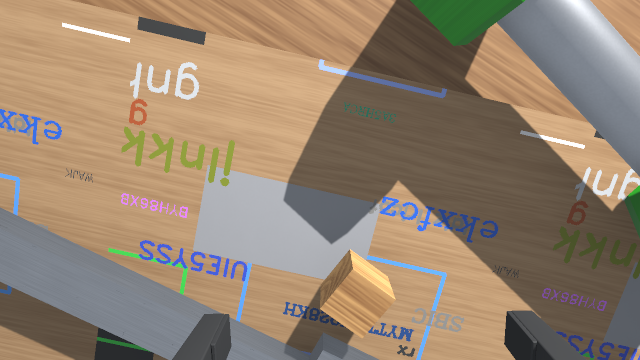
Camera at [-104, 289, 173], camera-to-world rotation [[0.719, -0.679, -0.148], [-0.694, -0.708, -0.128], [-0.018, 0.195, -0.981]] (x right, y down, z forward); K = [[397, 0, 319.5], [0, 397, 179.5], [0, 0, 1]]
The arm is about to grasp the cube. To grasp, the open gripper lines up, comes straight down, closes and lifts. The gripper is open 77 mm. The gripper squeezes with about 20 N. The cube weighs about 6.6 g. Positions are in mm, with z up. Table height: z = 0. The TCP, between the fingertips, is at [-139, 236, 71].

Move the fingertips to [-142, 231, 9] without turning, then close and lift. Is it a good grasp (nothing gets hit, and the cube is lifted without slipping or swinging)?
No.
